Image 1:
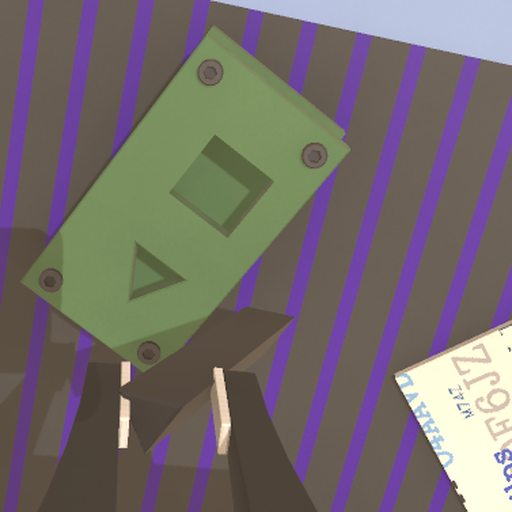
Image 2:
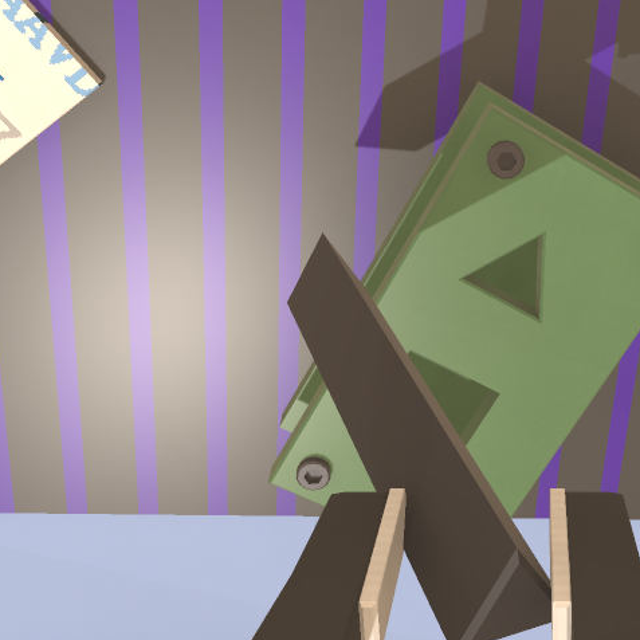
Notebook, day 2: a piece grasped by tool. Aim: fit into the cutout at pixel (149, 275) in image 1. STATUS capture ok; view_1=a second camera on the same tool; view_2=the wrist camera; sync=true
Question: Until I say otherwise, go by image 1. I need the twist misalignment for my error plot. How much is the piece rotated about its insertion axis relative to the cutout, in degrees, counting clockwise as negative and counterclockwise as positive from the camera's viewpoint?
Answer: 31.9°
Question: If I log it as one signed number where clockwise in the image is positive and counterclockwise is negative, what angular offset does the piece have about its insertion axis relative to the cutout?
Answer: -31.9°
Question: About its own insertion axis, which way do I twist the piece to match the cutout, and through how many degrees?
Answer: Clockwise, through 31.9 degrees.
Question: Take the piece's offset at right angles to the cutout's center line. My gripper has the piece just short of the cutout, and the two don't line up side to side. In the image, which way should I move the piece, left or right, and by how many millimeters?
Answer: Left, 28.8 mm
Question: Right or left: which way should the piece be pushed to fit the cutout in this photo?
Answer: It should be pushed to the left.
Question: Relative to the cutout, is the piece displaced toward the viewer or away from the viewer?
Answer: Away from the viewer
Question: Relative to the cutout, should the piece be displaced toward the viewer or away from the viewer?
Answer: Toward the viewer
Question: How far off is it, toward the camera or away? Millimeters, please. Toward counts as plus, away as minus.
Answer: -2.9 mm
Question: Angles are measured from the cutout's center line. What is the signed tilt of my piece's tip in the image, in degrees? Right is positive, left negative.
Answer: 16.9°
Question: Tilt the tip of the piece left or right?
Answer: Left
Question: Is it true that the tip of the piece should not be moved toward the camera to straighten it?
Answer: No
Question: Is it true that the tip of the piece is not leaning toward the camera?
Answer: Yes
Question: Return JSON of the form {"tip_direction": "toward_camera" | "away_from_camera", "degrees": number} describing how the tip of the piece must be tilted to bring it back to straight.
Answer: {"tip_direction": "toward_camera", "degrees": 5.4}
